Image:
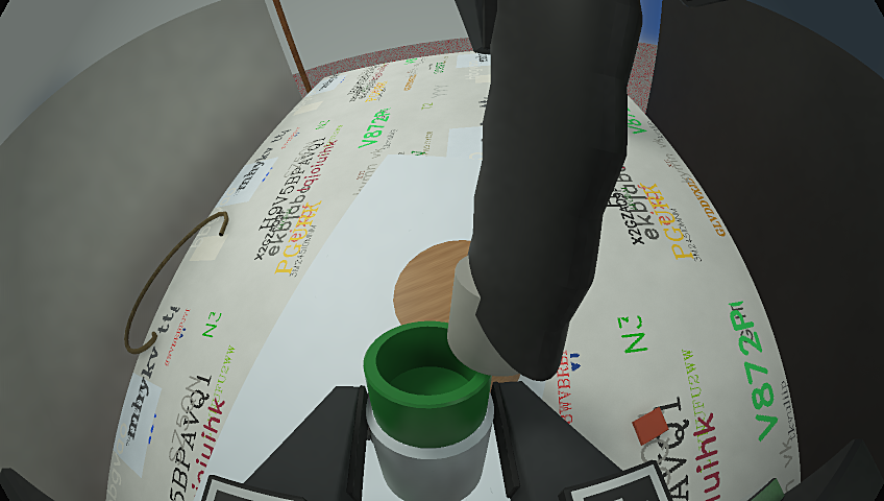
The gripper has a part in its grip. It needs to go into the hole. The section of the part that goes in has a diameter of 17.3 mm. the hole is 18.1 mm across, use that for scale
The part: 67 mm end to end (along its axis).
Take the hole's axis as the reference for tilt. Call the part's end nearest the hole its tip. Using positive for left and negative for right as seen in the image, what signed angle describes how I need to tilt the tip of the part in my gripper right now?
-5°
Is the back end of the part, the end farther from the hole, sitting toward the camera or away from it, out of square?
Toward the camera
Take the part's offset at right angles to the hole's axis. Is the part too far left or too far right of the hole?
right
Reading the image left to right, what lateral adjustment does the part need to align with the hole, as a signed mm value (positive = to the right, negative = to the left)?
-11.6 mm
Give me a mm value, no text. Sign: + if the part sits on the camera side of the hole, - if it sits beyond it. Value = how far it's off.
-3.5
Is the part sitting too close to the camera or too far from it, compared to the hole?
Too far
